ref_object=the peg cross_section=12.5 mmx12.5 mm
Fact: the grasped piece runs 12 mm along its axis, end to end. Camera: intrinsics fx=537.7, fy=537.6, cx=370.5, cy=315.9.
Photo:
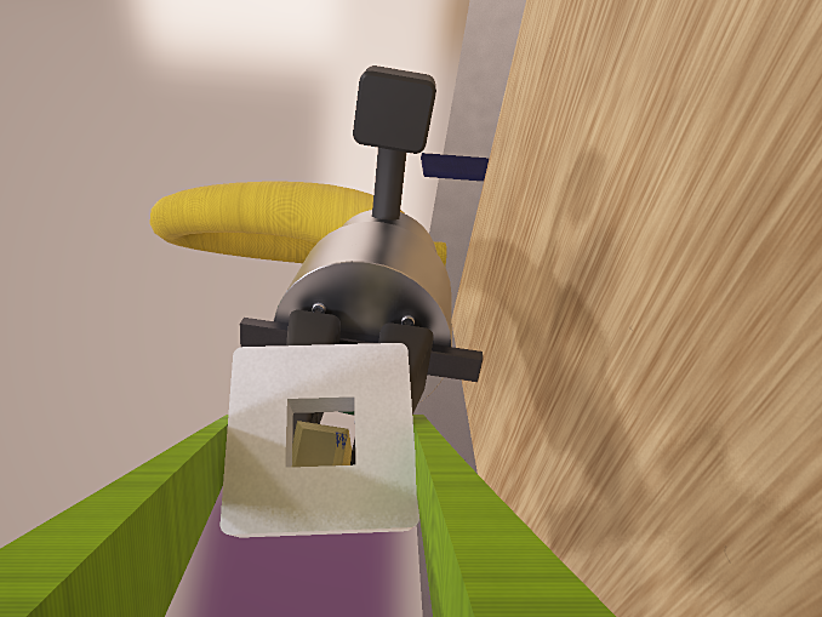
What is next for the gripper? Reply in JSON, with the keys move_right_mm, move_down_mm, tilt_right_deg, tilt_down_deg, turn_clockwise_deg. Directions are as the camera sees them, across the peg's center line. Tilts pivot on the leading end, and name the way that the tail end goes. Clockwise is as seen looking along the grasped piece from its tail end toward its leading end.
{"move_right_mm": -1.7, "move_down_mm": 1.0, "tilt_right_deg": -1, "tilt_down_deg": 0, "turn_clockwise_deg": 11}
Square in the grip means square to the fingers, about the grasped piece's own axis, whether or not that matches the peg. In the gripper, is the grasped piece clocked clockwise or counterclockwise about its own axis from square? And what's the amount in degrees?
2 deg counterclockwise
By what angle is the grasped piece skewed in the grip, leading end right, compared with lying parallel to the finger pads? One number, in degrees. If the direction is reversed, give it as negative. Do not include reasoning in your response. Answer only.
-1
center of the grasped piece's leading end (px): (323, 442)
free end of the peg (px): (317, 449)
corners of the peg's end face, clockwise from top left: (302, 428), (338, 433), (331, 470), (295, 464)
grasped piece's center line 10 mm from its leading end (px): (321, 432)
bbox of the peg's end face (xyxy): [295, 428, 338, 470]
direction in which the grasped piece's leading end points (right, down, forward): [-0.02, 0.42, 0.91]
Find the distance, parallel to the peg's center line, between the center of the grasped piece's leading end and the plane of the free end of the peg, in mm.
Hard to tell from nearly end-on: about 0 to 5 mm. A side view would settle it.
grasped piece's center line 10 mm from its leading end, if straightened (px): (320, 432)
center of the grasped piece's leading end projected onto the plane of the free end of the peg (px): (324, 444)
